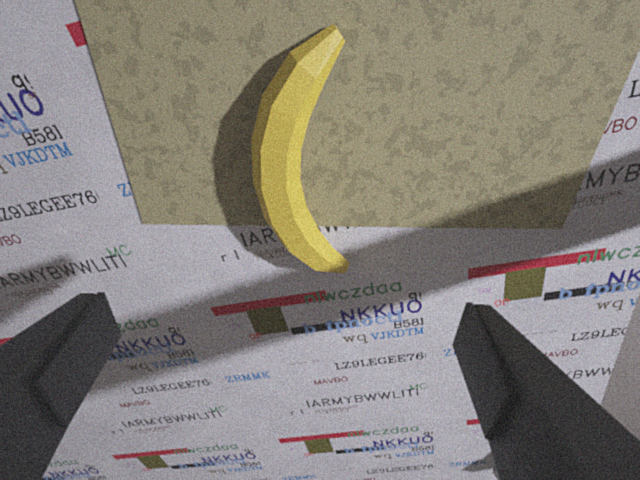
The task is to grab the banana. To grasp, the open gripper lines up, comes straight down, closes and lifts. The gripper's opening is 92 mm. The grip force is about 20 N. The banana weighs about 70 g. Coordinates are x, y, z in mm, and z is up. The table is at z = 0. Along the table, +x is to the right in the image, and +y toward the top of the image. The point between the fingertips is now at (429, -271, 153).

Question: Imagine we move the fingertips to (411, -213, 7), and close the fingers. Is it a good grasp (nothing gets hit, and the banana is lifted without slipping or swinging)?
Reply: No

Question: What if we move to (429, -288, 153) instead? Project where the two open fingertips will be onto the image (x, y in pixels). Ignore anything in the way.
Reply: (132, 355) and (446, 364)

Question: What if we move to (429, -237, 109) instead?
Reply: (147, 132) and (439, 140)
